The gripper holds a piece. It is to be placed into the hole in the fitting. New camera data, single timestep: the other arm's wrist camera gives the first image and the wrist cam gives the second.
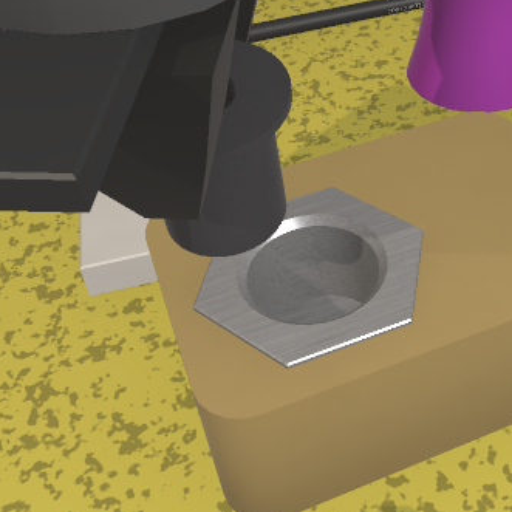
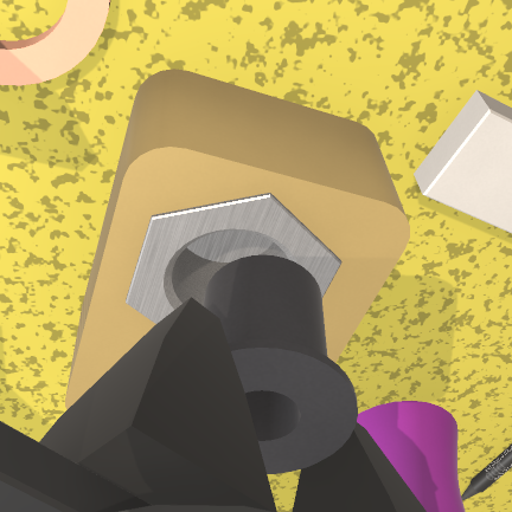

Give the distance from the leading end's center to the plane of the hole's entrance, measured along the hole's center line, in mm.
23.8
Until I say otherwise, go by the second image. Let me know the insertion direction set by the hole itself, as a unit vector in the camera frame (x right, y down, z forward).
[-0.08, -0.66, 0.75]
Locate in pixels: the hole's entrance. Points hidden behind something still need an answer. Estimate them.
(232,283)
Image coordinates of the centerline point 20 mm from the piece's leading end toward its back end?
(262,369)
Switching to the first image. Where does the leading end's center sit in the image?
(226,210)
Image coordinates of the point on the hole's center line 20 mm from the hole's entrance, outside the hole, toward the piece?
(302,201)
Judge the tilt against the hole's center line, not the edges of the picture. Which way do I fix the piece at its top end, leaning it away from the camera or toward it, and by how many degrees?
Away from the camera, 5°
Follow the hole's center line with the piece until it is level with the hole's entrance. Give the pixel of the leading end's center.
(243,287)
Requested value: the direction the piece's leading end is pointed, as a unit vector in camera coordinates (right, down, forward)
[0.04, 0.72, 0.70]
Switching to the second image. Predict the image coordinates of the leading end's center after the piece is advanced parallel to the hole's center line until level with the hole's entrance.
(255,235)
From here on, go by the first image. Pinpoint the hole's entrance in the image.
(312,265)
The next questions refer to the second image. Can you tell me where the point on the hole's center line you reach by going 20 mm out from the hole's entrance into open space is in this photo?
(236,340)
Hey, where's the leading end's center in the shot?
(263,302)
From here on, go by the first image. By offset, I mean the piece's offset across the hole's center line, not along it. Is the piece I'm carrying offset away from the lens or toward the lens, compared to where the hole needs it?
It's offset toward the lens.
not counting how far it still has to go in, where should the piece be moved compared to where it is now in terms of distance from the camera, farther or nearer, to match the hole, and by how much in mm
farther, 2.4 mm
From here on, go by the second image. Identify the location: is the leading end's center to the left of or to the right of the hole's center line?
Right
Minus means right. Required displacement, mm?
6.7 mm
